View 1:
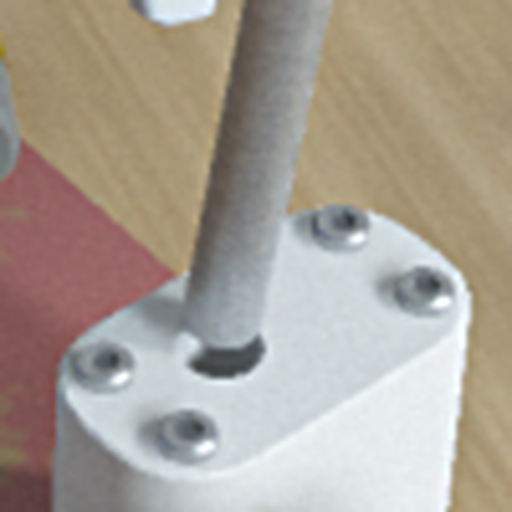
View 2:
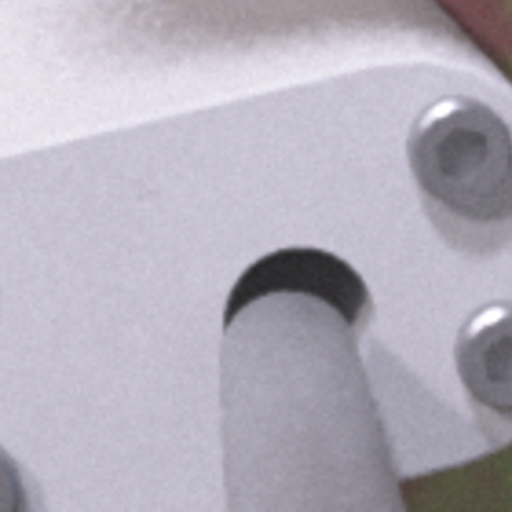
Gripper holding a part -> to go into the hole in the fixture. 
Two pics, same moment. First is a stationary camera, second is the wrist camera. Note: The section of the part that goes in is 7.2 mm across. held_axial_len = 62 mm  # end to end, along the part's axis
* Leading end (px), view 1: (221, 319)
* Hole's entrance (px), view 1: (220, 347)
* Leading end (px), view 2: (289, 363)
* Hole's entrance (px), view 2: (299, 322)
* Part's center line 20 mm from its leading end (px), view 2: (309, 485)
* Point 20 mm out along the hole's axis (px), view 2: (351, 475)
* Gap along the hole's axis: 2 mm
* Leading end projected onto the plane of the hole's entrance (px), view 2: (285, 350)
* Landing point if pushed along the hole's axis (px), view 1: (220, 334)

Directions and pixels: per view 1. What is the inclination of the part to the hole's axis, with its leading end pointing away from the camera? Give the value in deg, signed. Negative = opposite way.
2

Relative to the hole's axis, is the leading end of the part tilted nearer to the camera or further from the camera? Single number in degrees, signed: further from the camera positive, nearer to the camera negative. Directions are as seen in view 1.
2
